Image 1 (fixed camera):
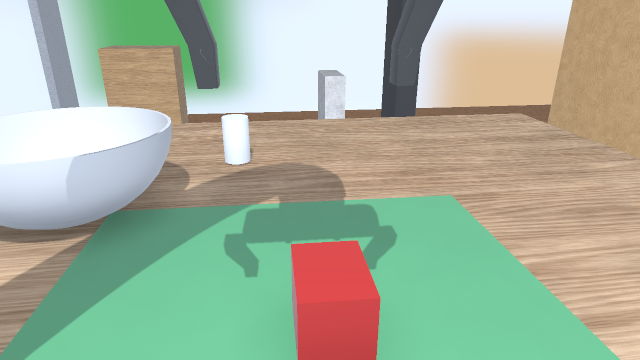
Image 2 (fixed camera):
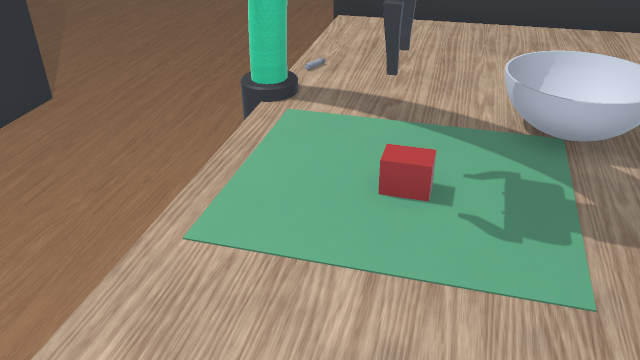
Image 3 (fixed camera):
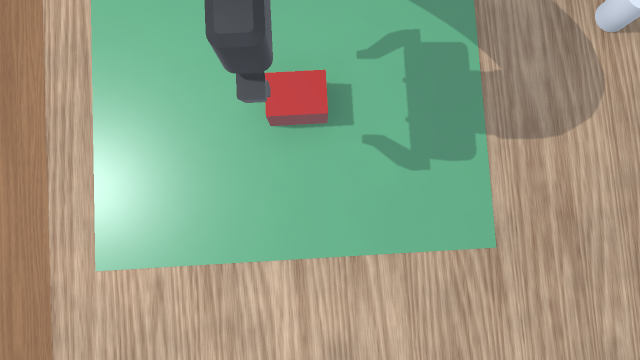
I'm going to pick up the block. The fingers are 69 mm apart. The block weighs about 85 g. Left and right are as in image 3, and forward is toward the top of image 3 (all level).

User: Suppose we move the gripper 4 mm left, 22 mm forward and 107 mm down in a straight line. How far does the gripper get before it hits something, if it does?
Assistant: About 102 mm
